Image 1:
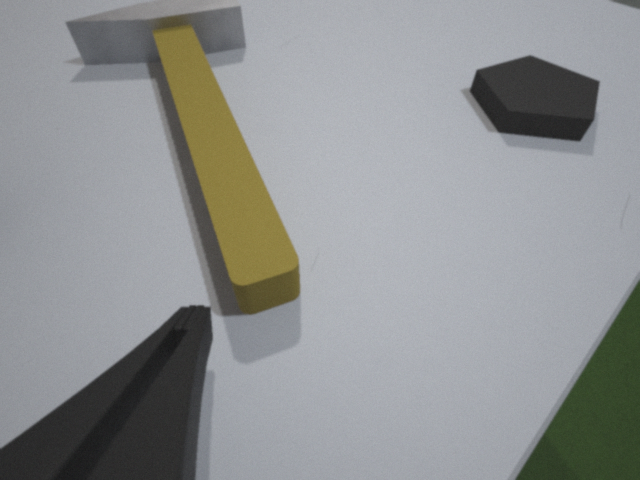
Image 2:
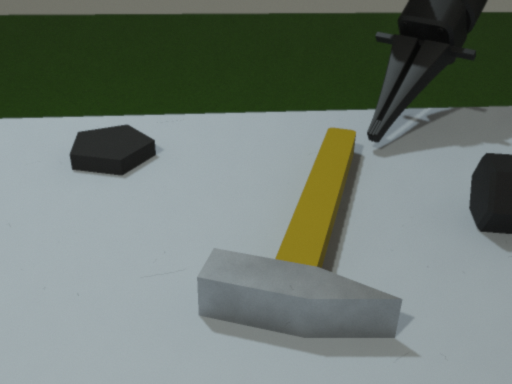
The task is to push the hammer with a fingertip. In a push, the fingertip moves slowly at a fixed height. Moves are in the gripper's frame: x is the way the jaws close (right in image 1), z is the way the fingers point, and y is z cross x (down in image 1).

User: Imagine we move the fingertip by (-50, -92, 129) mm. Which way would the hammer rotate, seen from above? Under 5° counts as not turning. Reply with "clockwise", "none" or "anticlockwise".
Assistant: none
